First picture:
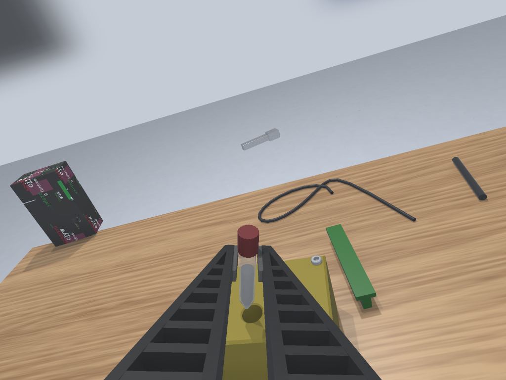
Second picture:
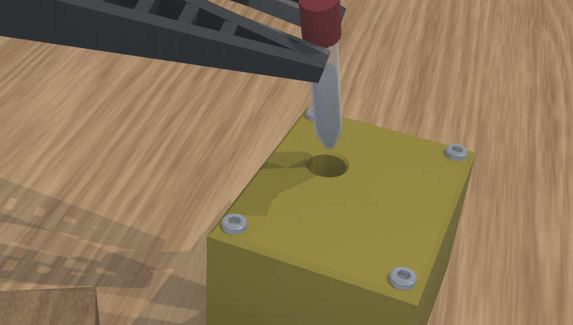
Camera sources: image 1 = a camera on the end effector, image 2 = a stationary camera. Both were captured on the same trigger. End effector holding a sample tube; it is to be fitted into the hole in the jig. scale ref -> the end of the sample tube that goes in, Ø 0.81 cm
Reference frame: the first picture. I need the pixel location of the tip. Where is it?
[246, 307]
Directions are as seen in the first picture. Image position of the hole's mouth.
[251, 312]
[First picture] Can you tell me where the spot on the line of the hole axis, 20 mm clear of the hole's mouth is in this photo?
[241, 288]
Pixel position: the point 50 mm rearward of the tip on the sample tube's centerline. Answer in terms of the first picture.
[248, 241]
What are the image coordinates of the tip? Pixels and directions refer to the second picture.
[329, 147]
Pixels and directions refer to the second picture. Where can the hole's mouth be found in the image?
[326, 163]
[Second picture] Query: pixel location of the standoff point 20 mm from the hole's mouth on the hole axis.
[333, 106]
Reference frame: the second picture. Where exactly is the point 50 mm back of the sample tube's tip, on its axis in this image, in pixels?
[320, 17]
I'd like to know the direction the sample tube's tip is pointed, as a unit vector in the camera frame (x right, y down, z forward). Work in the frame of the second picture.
[0.09, 0.62, 0.78]
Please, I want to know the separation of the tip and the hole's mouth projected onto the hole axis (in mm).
5.0 mm
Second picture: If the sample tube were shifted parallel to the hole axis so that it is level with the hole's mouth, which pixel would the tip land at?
[328, 160]
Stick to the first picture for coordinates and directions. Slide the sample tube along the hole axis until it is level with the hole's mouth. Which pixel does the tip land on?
[249, 313]
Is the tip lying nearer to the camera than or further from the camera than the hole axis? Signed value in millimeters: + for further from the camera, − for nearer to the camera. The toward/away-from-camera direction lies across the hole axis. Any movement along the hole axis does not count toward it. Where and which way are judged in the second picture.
1.6
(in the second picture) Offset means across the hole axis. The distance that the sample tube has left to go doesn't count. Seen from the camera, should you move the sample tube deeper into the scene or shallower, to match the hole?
Shallower
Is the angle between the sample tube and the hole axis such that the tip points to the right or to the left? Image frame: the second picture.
right
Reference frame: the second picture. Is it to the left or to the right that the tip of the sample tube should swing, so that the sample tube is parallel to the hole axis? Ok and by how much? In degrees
left, 7°
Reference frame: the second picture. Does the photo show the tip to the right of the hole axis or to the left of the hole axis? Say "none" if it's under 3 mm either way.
none
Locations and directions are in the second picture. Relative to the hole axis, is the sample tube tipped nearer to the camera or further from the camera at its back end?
nearer
